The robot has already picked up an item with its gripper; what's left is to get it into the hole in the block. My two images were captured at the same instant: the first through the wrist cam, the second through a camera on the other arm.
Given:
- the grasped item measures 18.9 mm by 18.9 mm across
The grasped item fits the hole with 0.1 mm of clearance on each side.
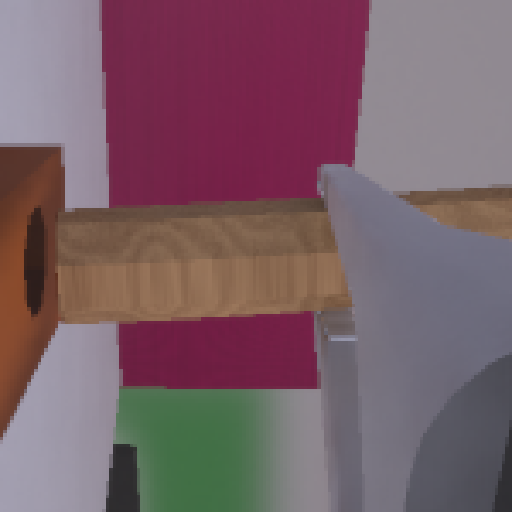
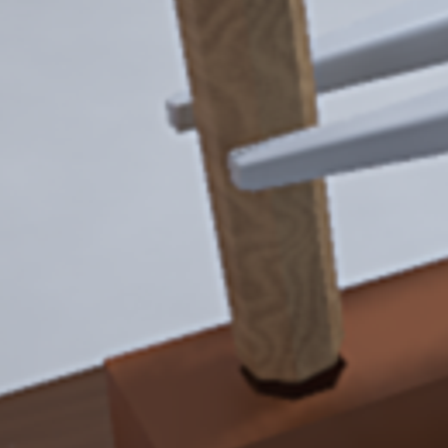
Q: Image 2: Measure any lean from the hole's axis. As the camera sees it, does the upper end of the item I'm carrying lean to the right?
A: No
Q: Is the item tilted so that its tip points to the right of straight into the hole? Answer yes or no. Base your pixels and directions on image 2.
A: yes
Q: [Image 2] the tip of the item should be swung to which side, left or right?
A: left
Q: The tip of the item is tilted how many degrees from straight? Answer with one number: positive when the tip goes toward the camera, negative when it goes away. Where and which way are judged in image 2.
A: -4.6°
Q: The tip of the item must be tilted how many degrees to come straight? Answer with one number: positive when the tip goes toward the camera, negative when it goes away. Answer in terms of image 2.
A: +4.6°
